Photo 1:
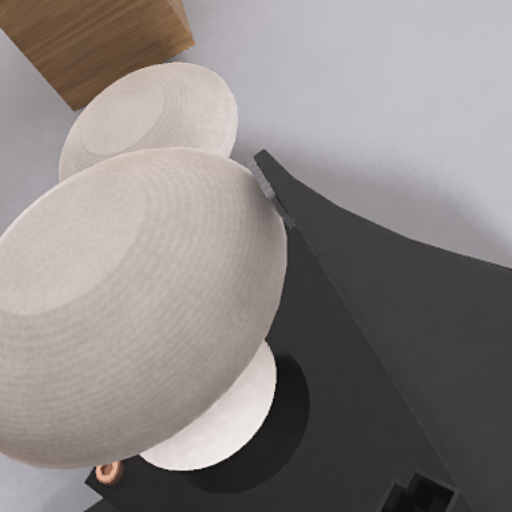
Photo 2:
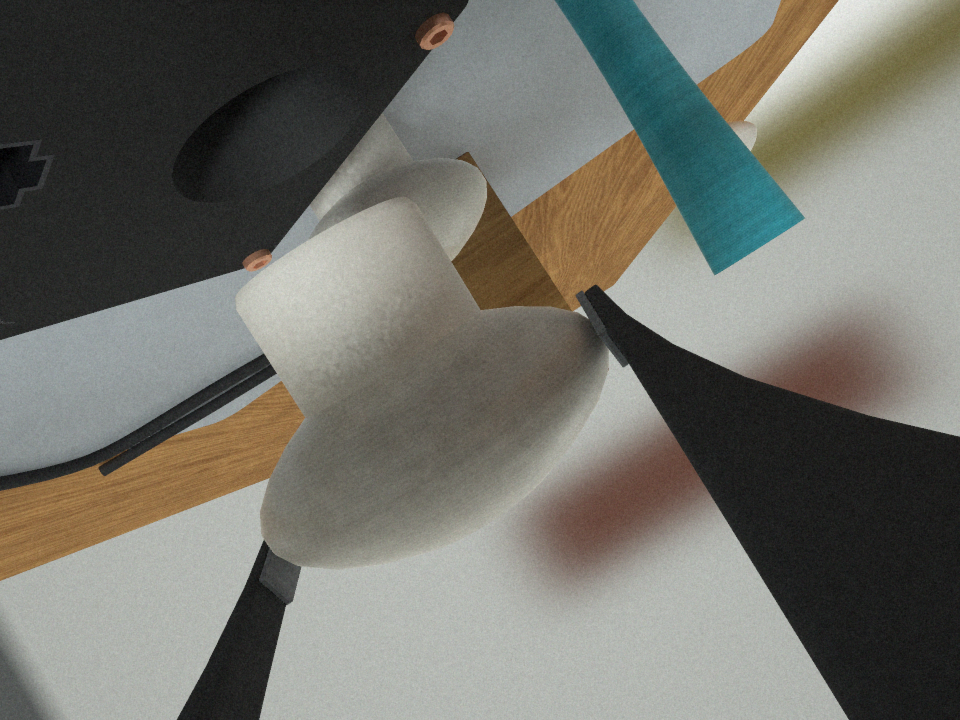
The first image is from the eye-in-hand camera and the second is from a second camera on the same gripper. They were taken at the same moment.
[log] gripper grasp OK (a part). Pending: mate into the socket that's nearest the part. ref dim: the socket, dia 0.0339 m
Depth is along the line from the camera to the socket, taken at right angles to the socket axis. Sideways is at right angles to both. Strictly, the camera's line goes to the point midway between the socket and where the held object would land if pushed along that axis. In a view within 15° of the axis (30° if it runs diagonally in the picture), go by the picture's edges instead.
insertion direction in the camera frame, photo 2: [-0.54, -0.84, 0.06]
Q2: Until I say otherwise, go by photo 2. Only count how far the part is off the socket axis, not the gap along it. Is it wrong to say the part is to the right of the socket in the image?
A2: Yes
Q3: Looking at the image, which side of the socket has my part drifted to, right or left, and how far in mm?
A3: Left, 2.7 mm
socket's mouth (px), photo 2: (274, 138)
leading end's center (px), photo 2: (323, 249)
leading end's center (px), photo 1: (201, 394)
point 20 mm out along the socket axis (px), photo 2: (341, 244)
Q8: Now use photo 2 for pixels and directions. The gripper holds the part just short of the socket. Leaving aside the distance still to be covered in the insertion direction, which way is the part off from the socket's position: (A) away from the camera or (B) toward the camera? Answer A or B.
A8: B
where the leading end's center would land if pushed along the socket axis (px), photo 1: (247, 434)
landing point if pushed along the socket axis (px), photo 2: (249, 132)
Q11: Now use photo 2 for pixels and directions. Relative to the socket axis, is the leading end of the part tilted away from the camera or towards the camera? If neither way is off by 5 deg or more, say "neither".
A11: towards
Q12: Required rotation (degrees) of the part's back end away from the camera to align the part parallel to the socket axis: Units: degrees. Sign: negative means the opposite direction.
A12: -9
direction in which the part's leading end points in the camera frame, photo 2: [-0.52, -0.85, -0.09]
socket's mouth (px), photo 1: (231, 410)
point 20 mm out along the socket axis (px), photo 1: (186, 371)
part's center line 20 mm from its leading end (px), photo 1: (146, 332)
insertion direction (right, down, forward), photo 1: [0.49, 0.54, 0.69]
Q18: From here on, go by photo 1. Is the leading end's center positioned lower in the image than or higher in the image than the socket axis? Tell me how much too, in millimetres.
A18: 1.5 mm lower
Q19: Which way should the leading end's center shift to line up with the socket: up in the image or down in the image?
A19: up
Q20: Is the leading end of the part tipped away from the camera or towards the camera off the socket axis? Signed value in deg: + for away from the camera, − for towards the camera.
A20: -7
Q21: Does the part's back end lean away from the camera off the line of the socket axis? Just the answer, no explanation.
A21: yes
